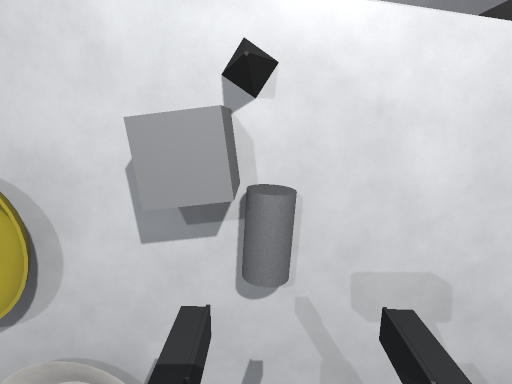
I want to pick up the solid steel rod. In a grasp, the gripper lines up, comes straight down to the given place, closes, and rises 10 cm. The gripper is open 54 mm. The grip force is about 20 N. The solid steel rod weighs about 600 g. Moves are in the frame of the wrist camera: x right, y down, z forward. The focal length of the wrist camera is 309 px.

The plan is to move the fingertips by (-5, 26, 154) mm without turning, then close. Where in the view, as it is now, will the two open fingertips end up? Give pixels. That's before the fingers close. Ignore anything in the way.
(232, 273) and (298, 274)

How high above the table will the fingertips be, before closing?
13 mm

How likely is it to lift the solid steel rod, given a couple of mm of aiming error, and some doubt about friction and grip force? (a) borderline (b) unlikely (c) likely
a

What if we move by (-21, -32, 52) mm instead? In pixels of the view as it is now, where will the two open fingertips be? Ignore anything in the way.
(184, 210) and (295, 211)

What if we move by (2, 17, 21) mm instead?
(223, 341) and (363, 344)
